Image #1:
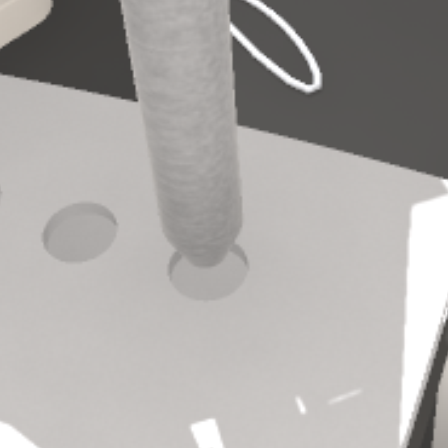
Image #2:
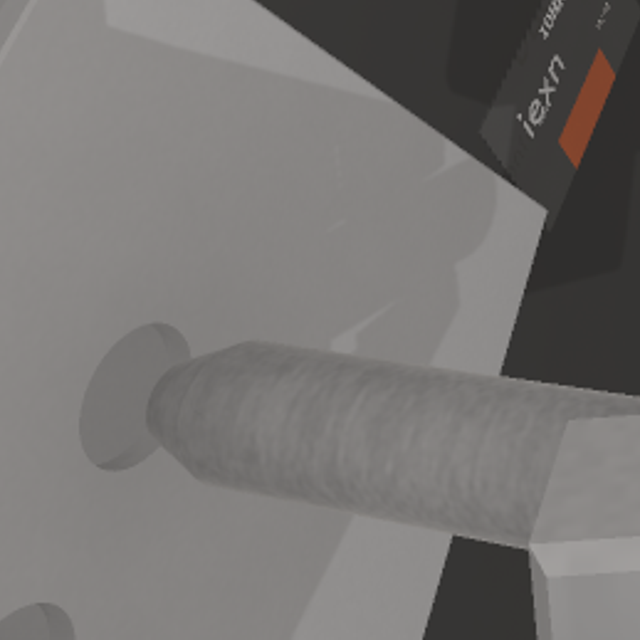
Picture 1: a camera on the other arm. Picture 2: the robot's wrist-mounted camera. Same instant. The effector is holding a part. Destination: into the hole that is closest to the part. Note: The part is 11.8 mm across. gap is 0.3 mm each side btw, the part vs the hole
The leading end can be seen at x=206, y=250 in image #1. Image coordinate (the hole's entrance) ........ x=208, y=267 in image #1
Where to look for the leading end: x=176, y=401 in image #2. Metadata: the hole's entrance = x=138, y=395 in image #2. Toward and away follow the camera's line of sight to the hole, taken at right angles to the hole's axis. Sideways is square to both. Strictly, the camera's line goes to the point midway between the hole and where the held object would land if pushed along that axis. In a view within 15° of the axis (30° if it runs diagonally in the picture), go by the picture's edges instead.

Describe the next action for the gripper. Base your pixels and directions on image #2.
It's lined up and straight, so guide it straight in.
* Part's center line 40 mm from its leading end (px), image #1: x=180, y=46
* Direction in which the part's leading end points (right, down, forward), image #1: [-0.02, 0.48, 0.88]
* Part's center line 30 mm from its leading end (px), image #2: x=451, y=448
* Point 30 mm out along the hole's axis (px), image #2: x=406, y=440
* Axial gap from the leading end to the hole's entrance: 5 mm
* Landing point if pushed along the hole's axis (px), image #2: x=138, y=394
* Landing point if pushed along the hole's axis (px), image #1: x=208, y=267
